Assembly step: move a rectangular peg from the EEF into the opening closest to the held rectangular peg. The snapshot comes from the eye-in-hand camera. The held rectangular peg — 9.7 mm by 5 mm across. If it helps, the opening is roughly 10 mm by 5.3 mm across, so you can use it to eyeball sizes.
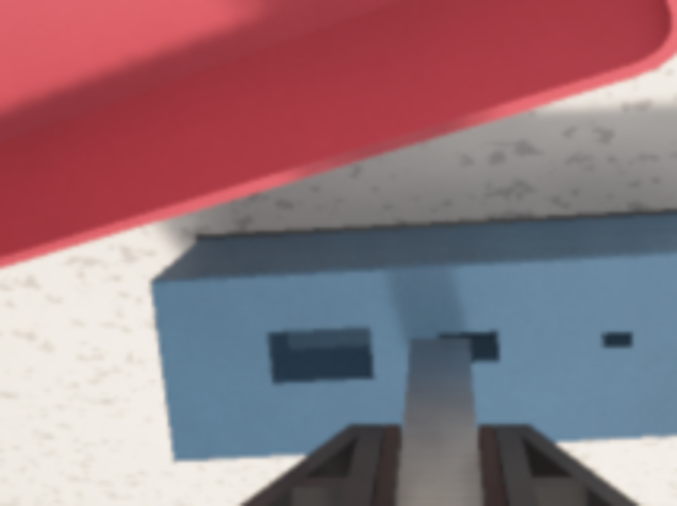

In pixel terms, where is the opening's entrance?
(468, 347)
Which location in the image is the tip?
(439, 352)
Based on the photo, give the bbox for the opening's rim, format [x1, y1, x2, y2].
[437, 330, 499, 364]
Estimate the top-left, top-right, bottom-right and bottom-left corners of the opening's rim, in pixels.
(437, 334), (498, 330), (499, 361), (439, 364)
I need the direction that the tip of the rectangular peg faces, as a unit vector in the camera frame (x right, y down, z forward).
[0.00, -0.33, 0.95]
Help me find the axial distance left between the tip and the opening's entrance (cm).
0.03 cm
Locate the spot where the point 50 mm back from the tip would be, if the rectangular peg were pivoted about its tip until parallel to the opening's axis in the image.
(439, 470)
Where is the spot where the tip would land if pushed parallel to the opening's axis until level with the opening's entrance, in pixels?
(439, 351)
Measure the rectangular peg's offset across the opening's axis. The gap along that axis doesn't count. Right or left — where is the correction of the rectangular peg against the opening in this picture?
Right
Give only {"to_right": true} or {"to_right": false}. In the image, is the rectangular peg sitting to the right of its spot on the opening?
{"to_right": false}
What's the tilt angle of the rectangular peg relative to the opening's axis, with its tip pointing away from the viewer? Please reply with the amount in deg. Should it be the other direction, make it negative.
-3
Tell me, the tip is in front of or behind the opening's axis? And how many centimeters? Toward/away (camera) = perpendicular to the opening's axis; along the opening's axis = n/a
Behind, 0.04 cm
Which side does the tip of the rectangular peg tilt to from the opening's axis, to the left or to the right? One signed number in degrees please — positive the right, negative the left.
0
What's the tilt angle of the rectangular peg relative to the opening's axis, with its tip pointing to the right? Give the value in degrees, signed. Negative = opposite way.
0
